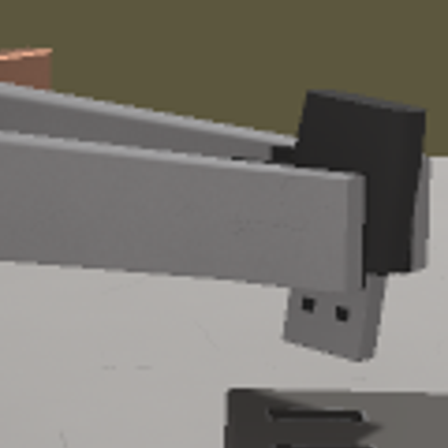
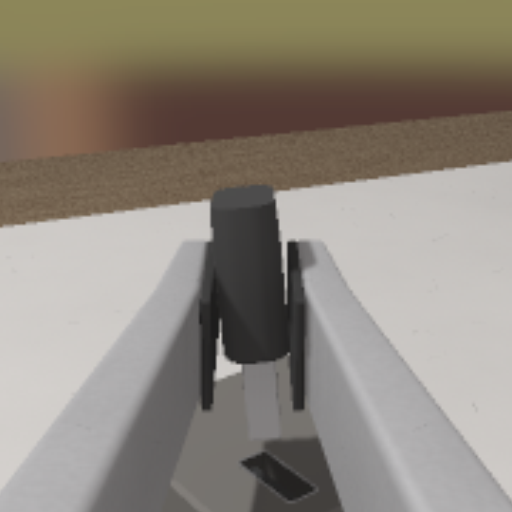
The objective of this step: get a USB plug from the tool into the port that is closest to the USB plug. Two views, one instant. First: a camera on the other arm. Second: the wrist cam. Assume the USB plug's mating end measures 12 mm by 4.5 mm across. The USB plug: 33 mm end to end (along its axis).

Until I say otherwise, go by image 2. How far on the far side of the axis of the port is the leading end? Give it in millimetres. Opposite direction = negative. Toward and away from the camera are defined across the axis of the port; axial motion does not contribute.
0.3
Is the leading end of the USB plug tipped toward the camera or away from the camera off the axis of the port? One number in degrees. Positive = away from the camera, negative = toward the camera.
-4
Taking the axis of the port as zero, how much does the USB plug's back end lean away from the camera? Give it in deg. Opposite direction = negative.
4
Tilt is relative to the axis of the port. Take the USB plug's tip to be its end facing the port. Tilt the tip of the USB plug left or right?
Left
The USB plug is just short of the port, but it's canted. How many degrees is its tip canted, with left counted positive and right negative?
-5°
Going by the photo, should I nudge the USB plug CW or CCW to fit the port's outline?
Nudge it 36° CCW.
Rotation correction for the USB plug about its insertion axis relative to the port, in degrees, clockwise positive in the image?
-36
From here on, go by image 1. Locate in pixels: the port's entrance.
x=316, y=415
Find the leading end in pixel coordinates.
x=327, y=349
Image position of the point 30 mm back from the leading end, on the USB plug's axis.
x=362, y=125
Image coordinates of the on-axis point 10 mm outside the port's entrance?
x=319, y=342
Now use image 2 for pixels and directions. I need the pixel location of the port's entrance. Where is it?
x=276, y=475
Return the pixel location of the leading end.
x=265, y=421
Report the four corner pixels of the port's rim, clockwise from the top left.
x=238, y=462, x=264, y=451, x=317, y=489, x=290, y=502
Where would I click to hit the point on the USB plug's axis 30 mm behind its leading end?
x=245, y=219
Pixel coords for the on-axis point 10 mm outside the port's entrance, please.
x=276, y=414
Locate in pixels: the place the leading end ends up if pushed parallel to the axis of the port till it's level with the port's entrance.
x=265, y=474
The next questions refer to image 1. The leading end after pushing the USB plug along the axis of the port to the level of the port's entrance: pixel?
x=324, y=413
